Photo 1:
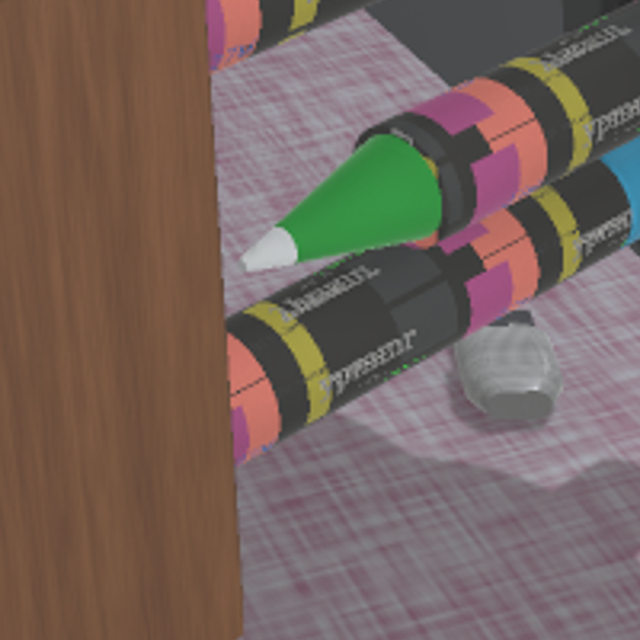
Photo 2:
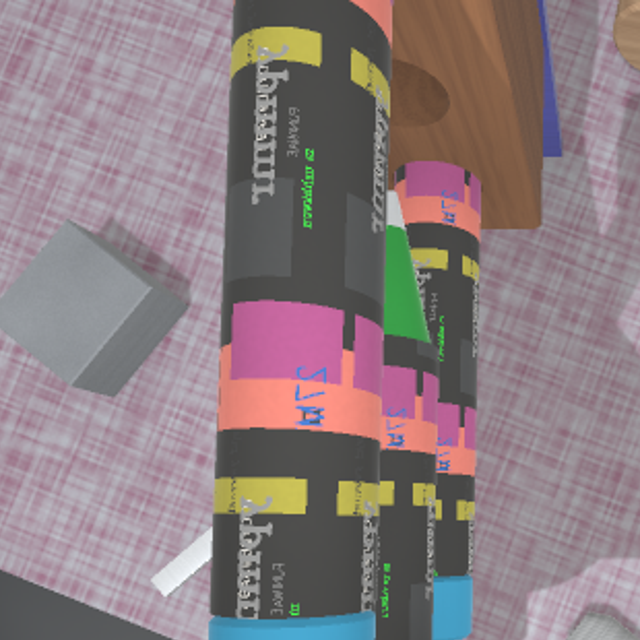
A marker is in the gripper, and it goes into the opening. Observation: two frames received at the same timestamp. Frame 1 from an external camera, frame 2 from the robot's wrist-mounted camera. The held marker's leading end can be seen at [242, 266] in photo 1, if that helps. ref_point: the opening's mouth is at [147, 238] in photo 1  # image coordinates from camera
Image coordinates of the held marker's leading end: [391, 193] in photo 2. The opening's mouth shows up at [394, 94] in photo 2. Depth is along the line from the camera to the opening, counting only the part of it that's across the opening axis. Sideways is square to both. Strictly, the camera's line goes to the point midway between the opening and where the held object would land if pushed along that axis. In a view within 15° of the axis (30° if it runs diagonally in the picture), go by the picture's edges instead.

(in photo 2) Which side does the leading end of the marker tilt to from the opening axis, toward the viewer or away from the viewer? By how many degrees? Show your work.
If it were straight, the marker would be seen about 64° from end-on
It's seen about 64° from end-on
Its tail end leans 64 - 64 = 0°
Answer: 0 degrees
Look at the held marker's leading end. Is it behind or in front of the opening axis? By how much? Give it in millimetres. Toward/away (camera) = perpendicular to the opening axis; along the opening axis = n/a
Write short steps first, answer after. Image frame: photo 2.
Photo 2: leading end at [391, 193], opening at [394, 94]
Photo 1: leading end at [242, 266], opening at [147, 238]
Let g be the gap along the axis, d the offset away from photo 2's camera, and s the offset to the right in photo 2
s ≈ 0.1 mm
In photo 2 it looks 16.0 mm out along the axis: 0.85 g + 0.53 d = 16.0
In photo 1 it looks 8.7 mm across the axis (down is positive): 0.94 d - 0.33 s = 8.7
Solving: g = 13.0 mm, d = 9.3 mm
Answer: Behind, 9.3 mm
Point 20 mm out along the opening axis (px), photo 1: [263, 183]
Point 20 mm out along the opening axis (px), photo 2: [390, 207]
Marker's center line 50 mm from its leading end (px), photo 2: [384, 460]
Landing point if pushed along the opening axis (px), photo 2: [393, 124]
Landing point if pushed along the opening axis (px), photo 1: [166, 304]
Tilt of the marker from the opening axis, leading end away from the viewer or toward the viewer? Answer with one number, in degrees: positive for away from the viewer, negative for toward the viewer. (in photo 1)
0
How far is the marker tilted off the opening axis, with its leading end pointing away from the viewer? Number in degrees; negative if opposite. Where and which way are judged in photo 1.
0
